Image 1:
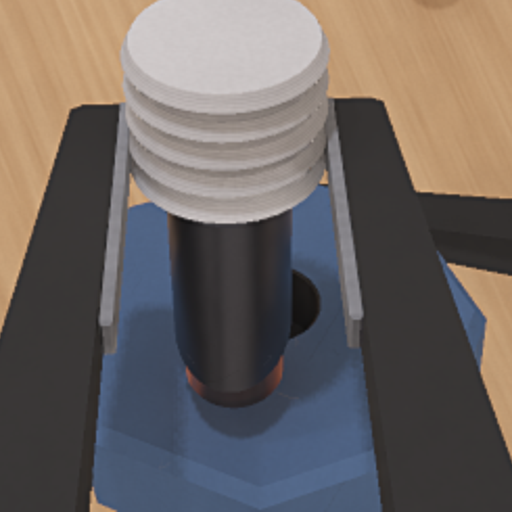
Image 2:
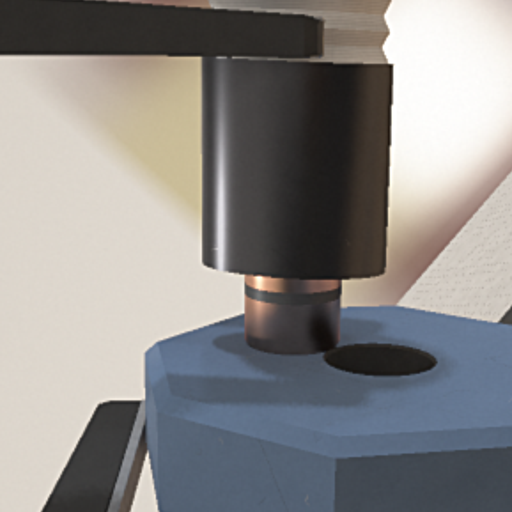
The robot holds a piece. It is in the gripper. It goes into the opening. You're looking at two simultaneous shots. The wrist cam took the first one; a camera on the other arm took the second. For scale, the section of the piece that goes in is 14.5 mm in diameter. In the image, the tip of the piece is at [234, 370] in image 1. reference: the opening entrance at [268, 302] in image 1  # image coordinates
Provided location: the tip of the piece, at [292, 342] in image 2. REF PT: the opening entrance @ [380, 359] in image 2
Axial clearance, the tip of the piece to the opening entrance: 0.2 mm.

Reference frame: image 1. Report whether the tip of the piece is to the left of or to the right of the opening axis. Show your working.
Tip at [234, 370], opening at [268, 302]
Gap along the axis ≈ 0.2 mm
Pushed straight in, it lands at [234, 371]
Its miss has a component of 34.9 px to the left
Scale that way ≈ 6.48 px/mm
Offset = 34.9 / 6.48 = 5.4 mm
=> Left
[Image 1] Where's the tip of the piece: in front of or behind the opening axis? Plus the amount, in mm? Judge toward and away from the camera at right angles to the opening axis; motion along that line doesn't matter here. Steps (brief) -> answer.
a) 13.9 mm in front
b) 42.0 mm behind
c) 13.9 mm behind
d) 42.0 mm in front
Image 1: tip at [234, 370], opening at [268, 302]
Image 2: tip at [292, 342], opening at [380, 359]
Let g be the gap along the axis, d the offset away from image 1's camera, and s the offset to the right in image 1
s ≈ -5.4 mm
In image 1 it looks -10.0 mm out along the axis: 0.69 g + 0.72 d + 0.01 s = -10.0
In image 2 it looks 1.9 mm out along the axis: 0.96 g - 0.02 d - 0.29 s = 1.9
Solving: g = 0.1 mm, d = -13.9 mm
=> a
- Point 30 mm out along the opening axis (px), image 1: [267, 155]
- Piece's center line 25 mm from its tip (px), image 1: [230, 247]
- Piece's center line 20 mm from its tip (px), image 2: [294, 211]
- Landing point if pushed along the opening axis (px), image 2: [292, 343]
